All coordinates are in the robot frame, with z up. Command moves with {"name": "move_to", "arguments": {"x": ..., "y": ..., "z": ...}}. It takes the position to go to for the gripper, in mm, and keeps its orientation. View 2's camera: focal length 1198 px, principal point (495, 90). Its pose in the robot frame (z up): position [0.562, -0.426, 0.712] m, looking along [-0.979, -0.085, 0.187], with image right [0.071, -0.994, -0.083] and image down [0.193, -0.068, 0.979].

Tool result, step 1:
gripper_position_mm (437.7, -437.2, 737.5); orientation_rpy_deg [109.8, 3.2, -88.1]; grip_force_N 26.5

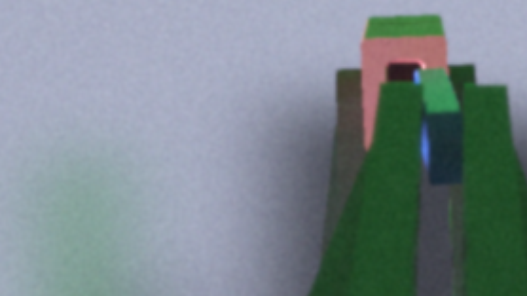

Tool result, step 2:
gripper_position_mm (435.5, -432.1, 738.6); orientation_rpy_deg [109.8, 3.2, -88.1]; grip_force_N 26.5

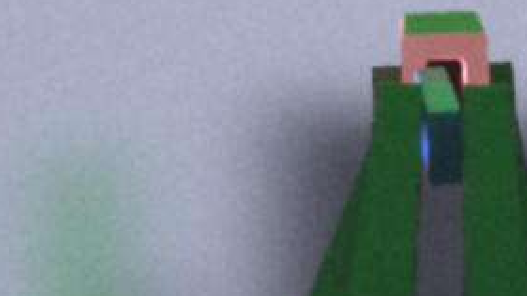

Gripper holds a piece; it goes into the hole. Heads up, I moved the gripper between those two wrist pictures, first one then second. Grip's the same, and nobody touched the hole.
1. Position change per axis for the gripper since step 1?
(-2.2, 5.1, 1.1)
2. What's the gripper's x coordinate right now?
435.5
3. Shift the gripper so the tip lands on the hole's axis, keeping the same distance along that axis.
{"name": "move_to", "arguments": {"x": 435.5, "y": -434.1, "z": 738.9}}
